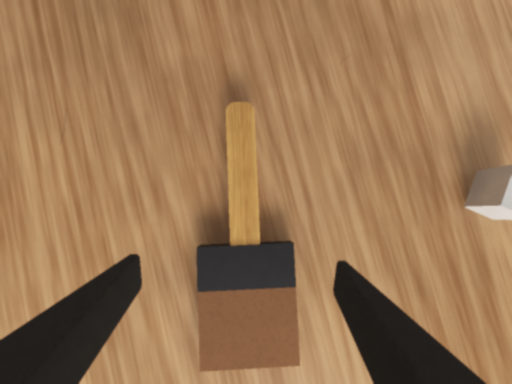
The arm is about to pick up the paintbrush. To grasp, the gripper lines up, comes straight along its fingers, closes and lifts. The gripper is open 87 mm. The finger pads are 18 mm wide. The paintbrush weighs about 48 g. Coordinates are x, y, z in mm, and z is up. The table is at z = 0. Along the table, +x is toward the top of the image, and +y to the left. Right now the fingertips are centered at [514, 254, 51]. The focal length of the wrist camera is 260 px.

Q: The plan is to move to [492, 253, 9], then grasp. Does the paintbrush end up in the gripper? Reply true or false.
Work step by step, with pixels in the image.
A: Open fingertips: [170, 292] and [314, 296]
Their height above the table: 9 mm
Way in: clear.
The fingers overlap it by 7 mm from their tips.
Width at the pads: 59 mm
Once gripped, the pads press on it head-on.
Weight: about 48 g
Center of mass: [246, 257]
The pads can hold that.
Answer: true

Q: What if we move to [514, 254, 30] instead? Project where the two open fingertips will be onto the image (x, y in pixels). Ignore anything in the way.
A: [157, 261] and [322, 267]

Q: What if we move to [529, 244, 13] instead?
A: [186, 231] and [330, 236]
